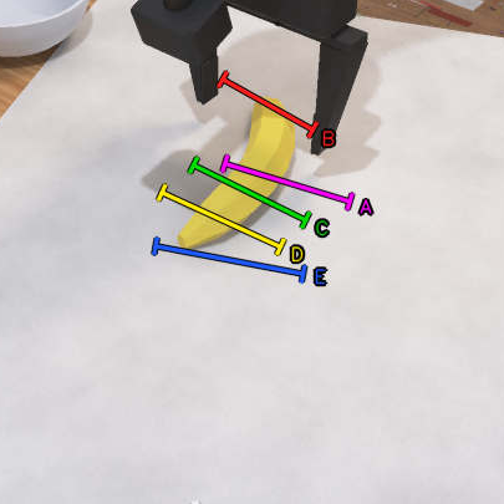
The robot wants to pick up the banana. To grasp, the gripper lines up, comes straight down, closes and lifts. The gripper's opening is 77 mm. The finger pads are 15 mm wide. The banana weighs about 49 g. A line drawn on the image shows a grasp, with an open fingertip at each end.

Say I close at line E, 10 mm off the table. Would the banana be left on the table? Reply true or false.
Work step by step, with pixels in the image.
Open fingertips: (155, 246) and (303, 273)
Way in: clear.
Between the pads: nothing. They close 6 mm to the side of it.
Answer: true
